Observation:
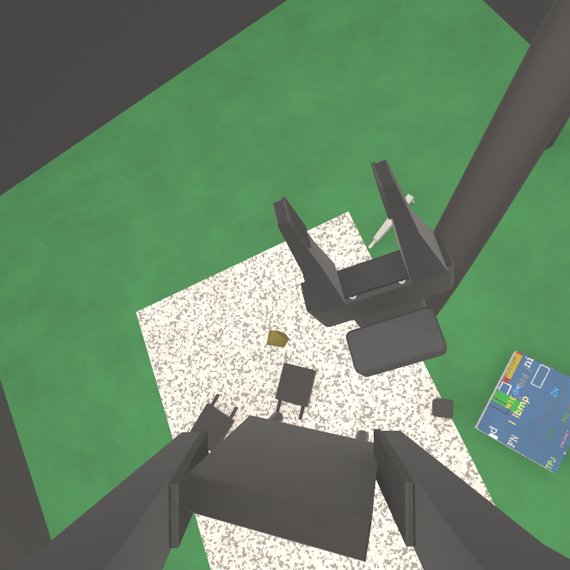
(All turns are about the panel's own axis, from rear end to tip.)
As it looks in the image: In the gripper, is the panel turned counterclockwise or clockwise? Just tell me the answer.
Clockwise
